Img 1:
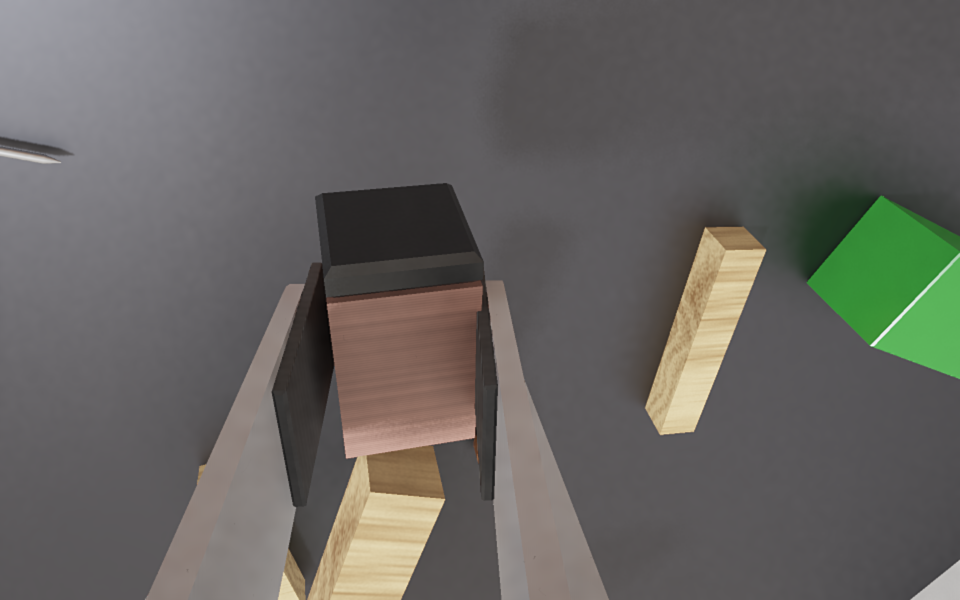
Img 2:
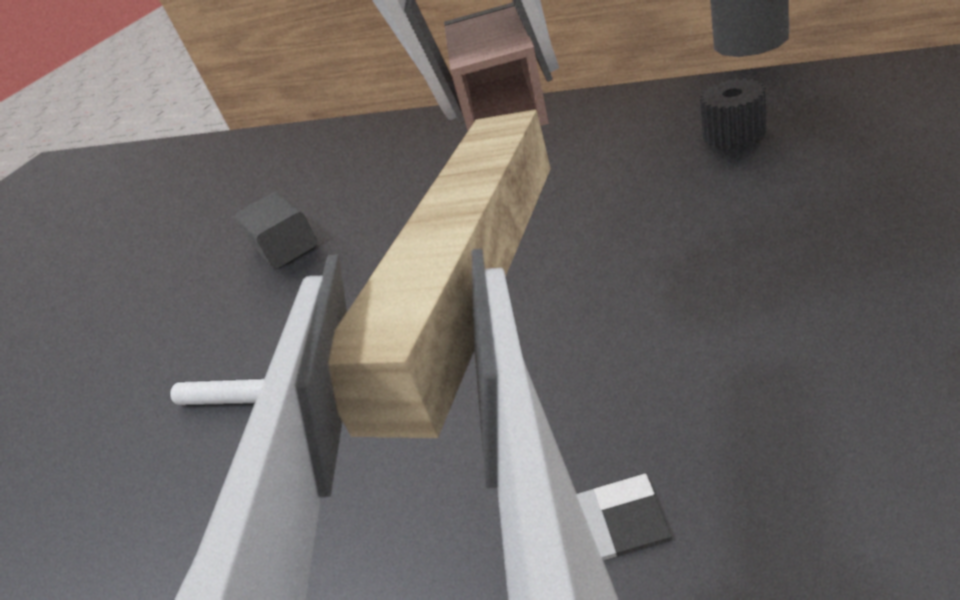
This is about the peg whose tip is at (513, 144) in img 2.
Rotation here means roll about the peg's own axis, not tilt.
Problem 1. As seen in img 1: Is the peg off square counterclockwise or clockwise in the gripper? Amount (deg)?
16° clockwise
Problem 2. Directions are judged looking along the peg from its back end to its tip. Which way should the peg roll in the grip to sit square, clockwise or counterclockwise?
Clockwise
